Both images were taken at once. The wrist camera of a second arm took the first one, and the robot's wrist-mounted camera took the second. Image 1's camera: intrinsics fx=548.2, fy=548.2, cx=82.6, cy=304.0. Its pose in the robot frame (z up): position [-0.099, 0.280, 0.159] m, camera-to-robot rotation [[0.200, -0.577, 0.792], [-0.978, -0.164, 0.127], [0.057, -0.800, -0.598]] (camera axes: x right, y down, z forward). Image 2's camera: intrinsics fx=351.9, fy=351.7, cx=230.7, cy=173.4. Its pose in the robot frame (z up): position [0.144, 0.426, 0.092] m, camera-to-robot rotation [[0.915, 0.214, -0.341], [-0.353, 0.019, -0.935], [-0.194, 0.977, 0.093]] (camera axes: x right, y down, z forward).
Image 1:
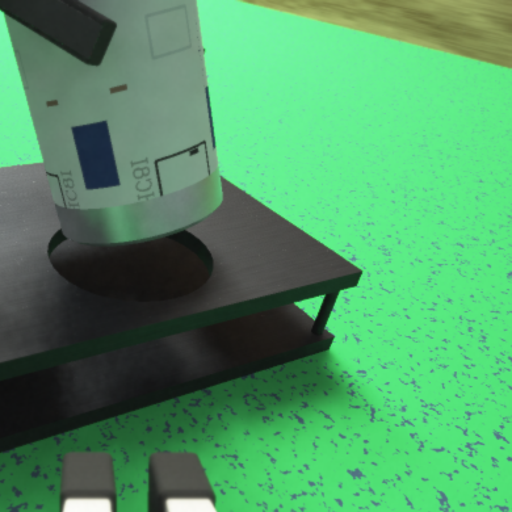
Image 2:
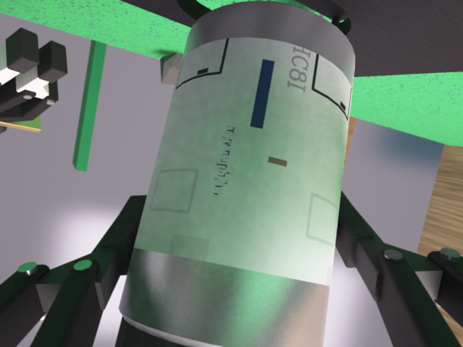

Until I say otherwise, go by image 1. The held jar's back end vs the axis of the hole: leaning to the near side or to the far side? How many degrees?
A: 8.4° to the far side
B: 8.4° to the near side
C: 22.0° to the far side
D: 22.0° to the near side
A
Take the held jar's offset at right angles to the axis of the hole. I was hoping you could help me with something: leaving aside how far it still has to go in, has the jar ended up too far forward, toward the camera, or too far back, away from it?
back
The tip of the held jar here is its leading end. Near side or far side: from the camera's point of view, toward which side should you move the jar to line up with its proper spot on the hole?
Near side
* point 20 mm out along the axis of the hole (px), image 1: (135, 208)
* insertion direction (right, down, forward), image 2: [0.19, -0.98, -0.09]
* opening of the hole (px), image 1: (130, 252)
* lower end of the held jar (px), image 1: (141, 215)
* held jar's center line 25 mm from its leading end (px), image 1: (128, 153)
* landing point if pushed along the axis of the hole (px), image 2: (276, 20)
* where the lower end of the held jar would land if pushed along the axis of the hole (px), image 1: (136, 246)
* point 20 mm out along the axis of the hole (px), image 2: (251, 69)
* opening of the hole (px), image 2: (261, 17)
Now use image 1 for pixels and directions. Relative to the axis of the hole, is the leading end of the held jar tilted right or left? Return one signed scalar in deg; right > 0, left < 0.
18.1
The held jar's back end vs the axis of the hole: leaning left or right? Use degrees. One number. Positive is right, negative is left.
-18.1
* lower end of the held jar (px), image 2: (269, 58)
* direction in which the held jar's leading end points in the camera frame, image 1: [0.23, 0.87, 0.43]
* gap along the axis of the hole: 14.4 mm
